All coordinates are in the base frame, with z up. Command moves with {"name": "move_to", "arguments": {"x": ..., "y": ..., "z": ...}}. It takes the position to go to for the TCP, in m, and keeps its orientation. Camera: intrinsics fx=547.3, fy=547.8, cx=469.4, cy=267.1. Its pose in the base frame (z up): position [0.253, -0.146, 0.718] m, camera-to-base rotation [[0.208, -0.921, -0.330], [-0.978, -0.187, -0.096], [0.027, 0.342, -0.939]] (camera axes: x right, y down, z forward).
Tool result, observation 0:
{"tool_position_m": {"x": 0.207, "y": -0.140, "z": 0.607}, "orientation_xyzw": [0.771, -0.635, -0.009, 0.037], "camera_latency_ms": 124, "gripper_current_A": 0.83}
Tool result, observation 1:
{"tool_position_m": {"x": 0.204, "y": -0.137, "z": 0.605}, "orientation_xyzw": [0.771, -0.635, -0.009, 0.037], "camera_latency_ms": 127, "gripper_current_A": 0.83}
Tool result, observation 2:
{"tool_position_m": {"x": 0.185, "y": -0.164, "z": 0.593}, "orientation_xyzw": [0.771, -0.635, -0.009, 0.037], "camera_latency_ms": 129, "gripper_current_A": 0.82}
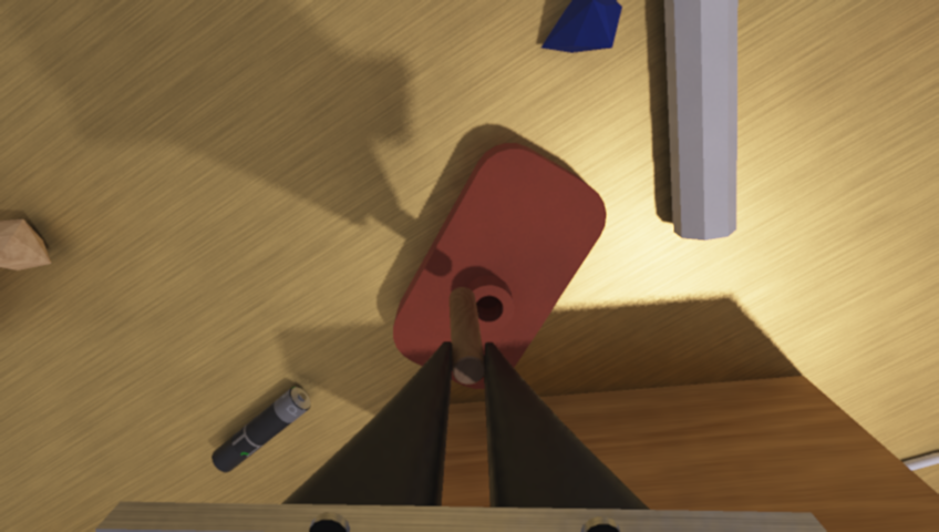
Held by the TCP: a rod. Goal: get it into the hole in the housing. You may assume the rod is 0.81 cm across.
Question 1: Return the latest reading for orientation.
[0.771, -0.635, -0.009, 0.037]

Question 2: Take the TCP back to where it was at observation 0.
{"name": "move_to", "arguments": {"x": 0.207, "y": -0.140, "z": 0.607}}
